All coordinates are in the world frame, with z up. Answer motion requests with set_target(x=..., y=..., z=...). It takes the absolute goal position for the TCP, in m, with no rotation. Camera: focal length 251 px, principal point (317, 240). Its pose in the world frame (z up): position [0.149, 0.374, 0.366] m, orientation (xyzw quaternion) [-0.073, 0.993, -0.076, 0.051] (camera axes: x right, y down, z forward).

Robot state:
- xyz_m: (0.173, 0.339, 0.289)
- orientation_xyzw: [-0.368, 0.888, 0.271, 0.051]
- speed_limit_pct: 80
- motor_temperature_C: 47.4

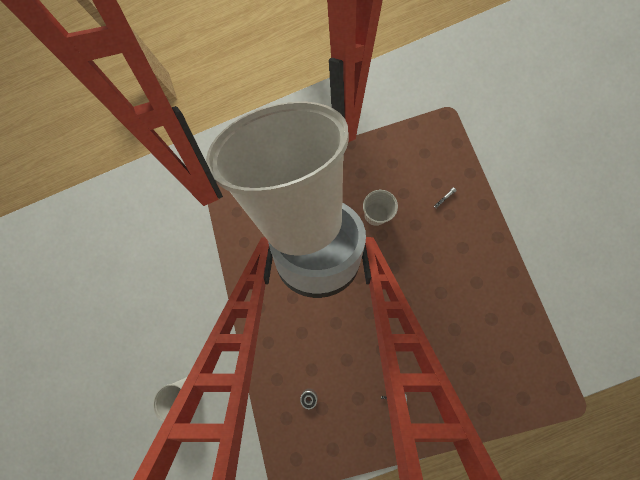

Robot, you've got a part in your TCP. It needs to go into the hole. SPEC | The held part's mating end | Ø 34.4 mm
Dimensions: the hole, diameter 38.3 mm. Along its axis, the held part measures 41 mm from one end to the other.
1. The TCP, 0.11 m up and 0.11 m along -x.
set_target(x=0.063, y=0.339, z=0.399)

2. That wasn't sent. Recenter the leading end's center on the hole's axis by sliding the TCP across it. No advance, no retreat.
set_target(x=0.167, y=0.339, z=0.289)

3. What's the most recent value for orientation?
[-0.368, 0.888, 0.271, 0.051]
